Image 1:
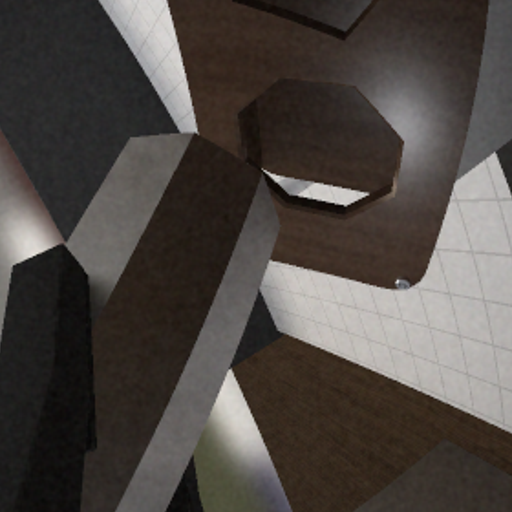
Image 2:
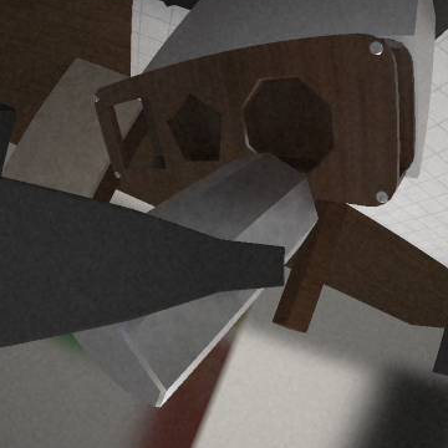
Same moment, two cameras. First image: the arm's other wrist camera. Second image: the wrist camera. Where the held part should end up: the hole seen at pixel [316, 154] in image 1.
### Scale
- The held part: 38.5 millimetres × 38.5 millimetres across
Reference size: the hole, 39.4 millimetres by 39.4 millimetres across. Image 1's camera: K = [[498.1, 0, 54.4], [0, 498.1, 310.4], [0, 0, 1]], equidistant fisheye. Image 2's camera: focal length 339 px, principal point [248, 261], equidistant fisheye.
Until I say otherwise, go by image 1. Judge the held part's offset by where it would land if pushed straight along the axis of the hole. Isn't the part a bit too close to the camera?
No
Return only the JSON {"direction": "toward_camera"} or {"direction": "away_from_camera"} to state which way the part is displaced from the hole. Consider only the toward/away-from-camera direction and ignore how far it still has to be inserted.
{"direction": "away_from_camera"}
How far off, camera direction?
8.9 mm too far from the camera.
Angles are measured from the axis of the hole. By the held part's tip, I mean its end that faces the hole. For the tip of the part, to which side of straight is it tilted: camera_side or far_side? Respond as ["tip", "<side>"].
["tip", "camera_side"]
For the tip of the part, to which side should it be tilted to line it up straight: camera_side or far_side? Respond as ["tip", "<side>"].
["tip", "far_side"]
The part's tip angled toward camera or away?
toward
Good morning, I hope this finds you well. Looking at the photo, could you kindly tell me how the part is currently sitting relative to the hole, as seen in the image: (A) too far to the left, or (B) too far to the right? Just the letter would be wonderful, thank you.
A
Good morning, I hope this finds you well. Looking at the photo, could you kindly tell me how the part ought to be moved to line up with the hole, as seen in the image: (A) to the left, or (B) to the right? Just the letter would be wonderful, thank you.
B
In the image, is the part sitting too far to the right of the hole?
No
